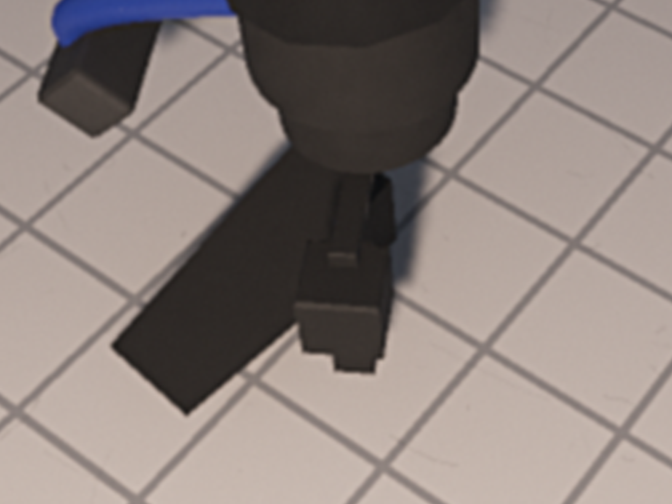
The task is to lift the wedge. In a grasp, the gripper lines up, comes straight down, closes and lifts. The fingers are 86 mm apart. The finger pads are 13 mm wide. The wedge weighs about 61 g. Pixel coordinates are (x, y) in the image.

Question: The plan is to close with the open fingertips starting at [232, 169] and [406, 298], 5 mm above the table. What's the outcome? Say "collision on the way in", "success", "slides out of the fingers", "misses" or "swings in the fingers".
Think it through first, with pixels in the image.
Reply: Way in: clear.
The fingers overlap it by 24 mm from their tips.
Width at the pads: 37 mm
Once gripped, the pads press on it head-on.
Weight: about 61 g
Center of mass: [283, 250], 16 mm horizontally from the middle of where it's gripped
The pads can hold that.
Answer: success
